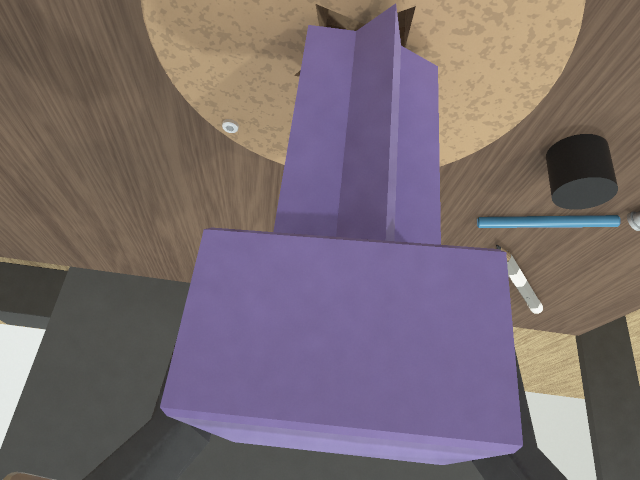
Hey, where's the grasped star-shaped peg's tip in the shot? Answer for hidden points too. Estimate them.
(367, 60)

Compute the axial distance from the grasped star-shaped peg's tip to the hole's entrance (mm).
5.1

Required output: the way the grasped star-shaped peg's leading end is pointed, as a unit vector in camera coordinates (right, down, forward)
[0.10, -0.88, 0.45]

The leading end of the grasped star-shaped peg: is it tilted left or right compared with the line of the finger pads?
Right

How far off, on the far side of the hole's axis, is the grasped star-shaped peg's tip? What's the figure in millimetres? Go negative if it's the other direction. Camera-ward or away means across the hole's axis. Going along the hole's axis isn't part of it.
-4.7

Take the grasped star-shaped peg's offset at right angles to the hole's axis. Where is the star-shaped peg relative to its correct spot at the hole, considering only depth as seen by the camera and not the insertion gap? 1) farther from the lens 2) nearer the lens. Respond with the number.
2

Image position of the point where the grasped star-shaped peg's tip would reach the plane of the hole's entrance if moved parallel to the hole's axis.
(368, 48)

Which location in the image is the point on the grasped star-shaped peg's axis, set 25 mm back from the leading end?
(362, 124)

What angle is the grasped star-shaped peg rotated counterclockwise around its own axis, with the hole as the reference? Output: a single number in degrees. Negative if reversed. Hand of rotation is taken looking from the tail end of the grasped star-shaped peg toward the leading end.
17

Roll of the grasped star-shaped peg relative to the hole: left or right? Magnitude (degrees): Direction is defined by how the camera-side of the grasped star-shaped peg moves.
17 deg left

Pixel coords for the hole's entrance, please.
(362, 60)

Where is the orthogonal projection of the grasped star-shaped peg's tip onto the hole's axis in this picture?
(361, 71)
